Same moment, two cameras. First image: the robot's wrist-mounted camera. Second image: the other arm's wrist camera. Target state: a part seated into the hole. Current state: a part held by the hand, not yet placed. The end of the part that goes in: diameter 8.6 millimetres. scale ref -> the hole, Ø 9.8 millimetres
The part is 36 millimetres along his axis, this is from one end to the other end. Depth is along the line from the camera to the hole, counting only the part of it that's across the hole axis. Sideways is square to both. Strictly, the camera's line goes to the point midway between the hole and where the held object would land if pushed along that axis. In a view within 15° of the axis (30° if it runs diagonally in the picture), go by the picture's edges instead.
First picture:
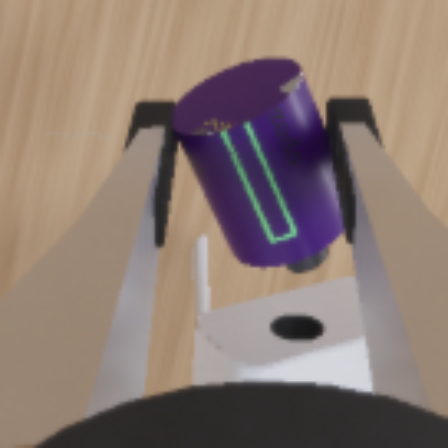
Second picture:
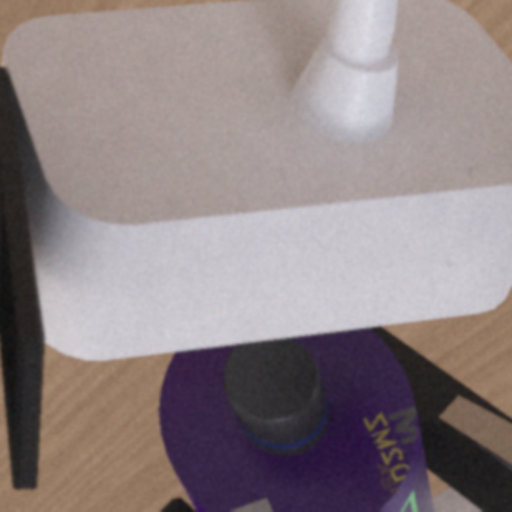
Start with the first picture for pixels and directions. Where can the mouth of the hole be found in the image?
[297, 327]

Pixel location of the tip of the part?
[307, 258]

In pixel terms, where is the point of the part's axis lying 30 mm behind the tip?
[247, 121]

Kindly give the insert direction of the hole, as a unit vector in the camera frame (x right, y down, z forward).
[-0.03, 0.95, 0.32]

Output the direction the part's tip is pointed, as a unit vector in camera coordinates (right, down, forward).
[0.37, 0.83, 0.43]

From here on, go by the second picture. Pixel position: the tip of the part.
[269, 375]

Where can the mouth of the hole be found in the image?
[294, 243]

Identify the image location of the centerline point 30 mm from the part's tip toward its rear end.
[312, 492]

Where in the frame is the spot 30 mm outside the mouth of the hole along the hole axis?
[226, 441]

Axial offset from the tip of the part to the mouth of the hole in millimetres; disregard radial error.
15 mm

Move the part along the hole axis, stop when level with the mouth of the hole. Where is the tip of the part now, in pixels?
[309, 266]

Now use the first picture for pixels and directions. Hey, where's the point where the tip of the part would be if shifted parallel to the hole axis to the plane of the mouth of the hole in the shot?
[303, 333]

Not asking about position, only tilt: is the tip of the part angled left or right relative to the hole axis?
Right

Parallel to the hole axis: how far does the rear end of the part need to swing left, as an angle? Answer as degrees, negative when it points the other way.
-23

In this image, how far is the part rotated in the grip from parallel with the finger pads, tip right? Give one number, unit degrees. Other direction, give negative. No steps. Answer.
+20

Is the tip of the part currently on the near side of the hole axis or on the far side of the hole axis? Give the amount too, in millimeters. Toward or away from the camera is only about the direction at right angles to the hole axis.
Near side, 2 mm

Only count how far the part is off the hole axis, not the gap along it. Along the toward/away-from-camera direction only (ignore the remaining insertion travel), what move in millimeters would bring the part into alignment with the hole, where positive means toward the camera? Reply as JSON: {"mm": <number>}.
{"mm": -2}

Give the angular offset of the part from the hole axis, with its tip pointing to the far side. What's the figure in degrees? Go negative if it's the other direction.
+10

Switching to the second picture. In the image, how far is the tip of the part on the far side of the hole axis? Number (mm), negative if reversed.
-2

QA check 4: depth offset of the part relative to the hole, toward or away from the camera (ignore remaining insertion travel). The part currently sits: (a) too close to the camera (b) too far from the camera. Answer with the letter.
a
